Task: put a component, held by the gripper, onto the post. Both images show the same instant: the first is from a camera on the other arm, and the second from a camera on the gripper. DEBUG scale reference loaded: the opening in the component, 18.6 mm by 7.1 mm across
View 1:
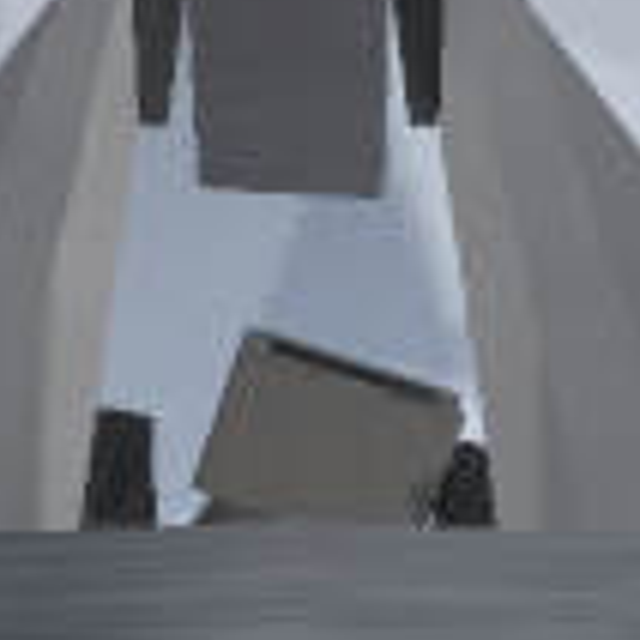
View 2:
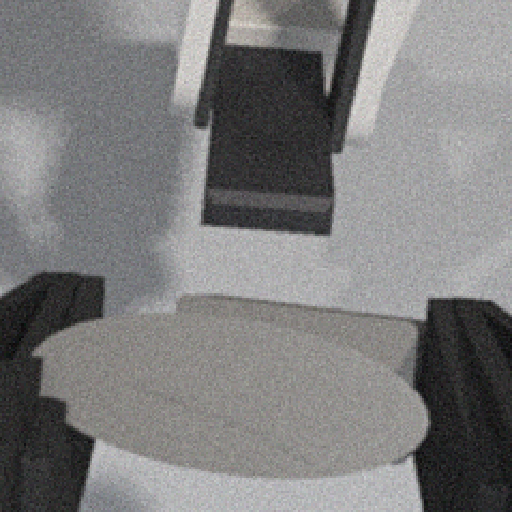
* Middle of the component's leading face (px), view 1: (353, 371)
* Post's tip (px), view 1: (293, 184)
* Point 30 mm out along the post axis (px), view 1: (296, 399)
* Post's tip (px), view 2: (267, 217)
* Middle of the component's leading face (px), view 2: (317, 368)
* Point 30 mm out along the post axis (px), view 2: (266, 366)
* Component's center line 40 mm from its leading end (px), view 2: (226, 392)
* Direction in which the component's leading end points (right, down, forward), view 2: [0.20, 0.28, 0.94]
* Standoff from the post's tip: 27.1 mm
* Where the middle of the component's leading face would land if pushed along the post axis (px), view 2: (310, 234)
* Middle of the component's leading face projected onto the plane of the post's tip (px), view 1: (356, 174)
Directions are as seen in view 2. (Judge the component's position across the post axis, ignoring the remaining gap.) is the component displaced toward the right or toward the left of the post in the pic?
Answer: toward the right
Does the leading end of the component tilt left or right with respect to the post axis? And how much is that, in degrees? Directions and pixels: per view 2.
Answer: Right, 12°
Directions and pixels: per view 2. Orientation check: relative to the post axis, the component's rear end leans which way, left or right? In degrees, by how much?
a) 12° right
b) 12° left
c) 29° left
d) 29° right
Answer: b
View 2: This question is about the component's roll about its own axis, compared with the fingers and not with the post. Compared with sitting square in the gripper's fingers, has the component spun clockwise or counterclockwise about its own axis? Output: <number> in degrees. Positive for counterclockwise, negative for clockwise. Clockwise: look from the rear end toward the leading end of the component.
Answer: -3
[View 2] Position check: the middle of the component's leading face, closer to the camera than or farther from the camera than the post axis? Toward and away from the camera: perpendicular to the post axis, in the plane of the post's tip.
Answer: Farther
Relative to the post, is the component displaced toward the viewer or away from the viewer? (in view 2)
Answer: Away from the viewer
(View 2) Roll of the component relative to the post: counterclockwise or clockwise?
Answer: Counterclockwise
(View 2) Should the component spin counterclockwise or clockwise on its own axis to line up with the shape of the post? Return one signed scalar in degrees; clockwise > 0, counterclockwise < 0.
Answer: 3
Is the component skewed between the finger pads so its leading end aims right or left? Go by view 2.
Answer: Right
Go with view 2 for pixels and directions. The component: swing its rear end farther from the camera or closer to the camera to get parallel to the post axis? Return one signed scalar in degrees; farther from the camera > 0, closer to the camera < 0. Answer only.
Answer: 35
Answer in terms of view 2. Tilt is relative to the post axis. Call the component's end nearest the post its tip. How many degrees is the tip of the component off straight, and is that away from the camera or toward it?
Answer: 35°, away from the camera
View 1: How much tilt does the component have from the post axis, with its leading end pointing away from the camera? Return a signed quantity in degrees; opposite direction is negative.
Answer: 33
